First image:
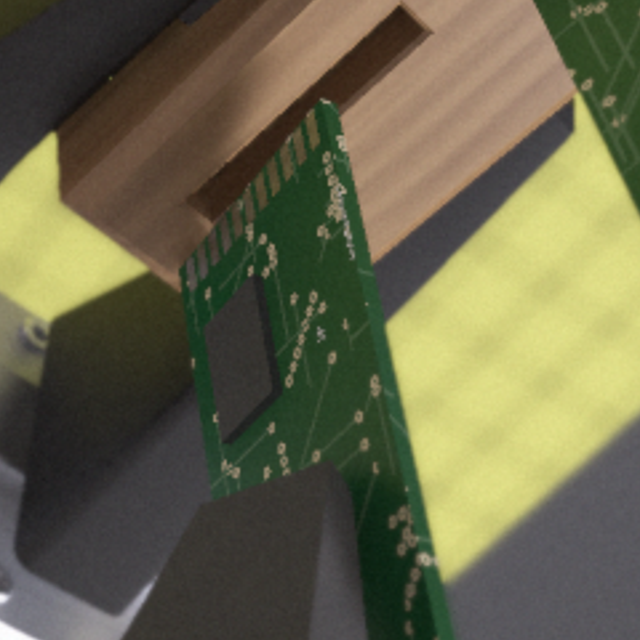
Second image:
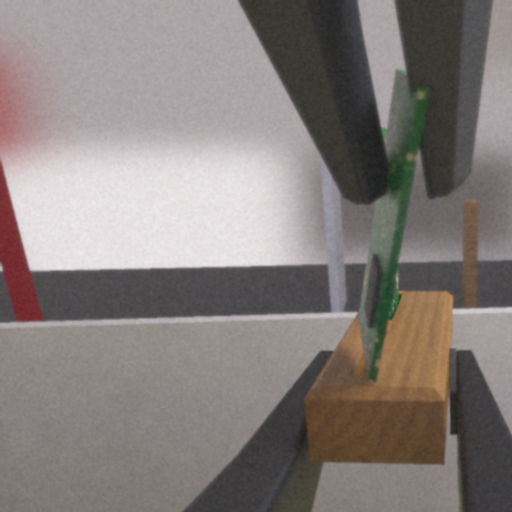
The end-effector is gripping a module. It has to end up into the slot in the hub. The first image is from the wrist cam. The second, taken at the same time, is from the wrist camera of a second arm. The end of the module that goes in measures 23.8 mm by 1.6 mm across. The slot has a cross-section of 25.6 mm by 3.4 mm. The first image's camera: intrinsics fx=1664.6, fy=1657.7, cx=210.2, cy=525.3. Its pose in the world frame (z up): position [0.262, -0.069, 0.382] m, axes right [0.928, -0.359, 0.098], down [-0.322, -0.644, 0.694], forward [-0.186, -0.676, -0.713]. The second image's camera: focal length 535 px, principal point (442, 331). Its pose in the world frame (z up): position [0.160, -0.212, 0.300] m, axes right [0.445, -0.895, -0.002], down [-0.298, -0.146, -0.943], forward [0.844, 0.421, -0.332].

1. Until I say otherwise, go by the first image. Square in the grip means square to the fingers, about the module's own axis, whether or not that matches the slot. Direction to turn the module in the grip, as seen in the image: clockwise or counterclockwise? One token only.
clockwise
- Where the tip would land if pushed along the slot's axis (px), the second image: (367, 361)
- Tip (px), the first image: (252, 189)
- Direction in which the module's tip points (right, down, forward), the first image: [-0.13, -0.86, 0.49]
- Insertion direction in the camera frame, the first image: [-0.09, -0.70, 0.71]
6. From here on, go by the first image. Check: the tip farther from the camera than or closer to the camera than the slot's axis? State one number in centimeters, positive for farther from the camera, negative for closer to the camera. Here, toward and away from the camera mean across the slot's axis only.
0.4
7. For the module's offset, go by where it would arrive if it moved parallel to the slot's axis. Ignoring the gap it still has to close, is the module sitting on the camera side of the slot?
No
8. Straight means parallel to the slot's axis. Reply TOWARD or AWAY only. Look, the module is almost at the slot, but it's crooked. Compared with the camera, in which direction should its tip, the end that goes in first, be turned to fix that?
AWAY
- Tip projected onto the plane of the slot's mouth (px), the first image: (249, 172)
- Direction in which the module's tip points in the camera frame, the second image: [-0.21, 0.85, 0.49]
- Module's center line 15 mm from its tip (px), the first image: (277, 326)
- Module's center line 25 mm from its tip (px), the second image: (384, 240)
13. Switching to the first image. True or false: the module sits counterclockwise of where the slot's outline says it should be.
True.
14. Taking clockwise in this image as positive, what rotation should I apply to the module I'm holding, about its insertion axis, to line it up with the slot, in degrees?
+16°
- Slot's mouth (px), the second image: (371, 349)
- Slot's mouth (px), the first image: (301, 121)
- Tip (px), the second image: (366, 349)
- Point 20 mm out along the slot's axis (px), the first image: (335, 255)
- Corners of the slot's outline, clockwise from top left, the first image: (185, 204), (400, 7), (426, 32), (212, 225)
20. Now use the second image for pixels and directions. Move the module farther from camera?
Yes
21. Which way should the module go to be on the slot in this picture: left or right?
right
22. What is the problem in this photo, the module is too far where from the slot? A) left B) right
A
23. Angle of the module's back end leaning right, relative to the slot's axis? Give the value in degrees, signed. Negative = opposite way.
10
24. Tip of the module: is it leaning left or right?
Left.
